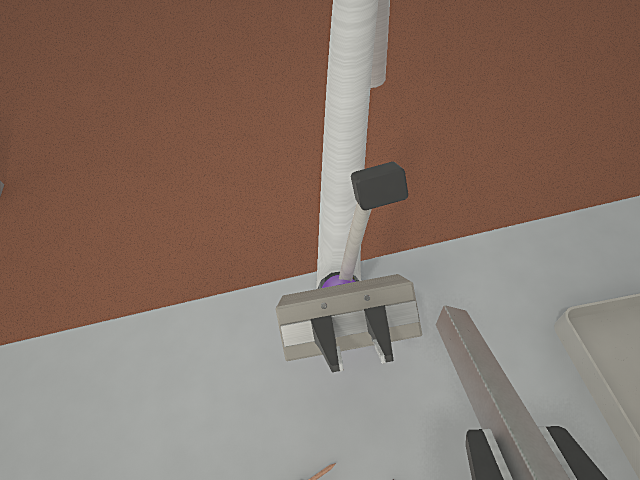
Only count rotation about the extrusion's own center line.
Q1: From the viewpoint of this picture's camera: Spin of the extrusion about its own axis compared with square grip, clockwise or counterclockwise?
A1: clockwise
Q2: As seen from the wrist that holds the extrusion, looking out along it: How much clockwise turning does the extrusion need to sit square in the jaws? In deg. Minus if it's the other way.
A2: -19
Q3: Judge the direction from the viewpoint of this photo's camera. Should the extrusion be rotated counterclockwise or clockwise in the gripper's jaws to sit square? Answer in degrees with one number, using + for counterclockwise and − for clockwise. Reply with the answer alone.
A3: 19
